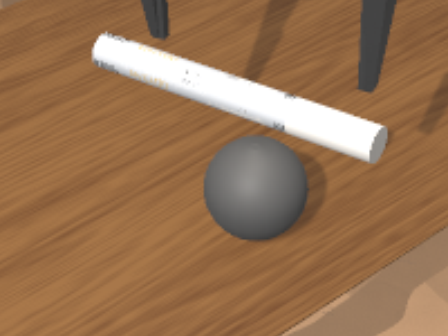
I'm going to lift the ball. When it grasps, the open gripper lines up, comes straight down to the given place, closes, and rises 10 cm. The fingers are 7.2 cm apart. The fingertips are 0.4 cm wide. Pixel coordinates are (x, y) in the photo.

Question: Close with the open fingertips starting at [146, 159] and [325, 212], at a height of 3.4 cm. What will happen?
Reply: The fingers miss it, and close on air.
